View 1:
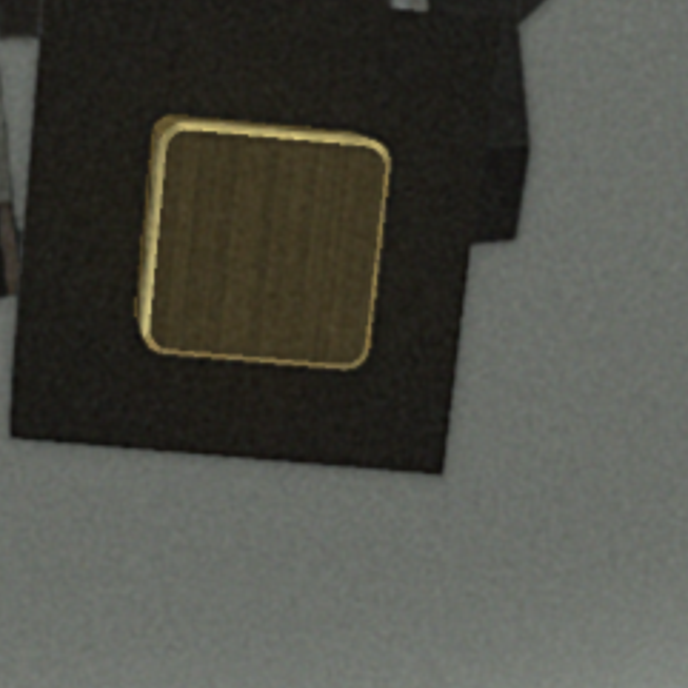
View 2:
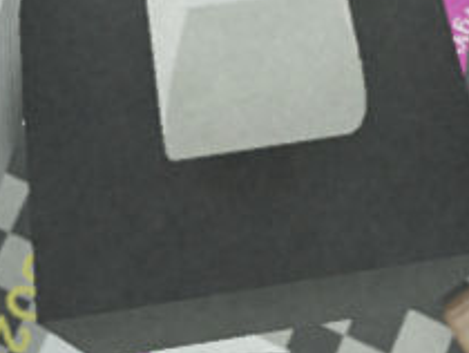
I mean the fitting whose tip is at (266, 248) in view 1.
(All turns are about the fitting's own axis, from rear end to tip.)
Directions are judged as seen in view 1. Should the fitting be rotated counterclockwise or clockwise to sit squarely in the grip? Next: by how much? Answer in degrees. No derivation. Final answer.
11.6 deg counterclockwise
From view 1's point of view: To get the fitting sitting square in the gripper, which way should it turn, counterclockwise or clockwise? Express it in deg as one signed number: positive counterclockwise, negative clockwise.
11.6
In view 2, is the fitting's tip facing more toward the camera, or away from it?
Away
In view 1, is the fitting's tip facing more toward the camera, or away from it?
Toward
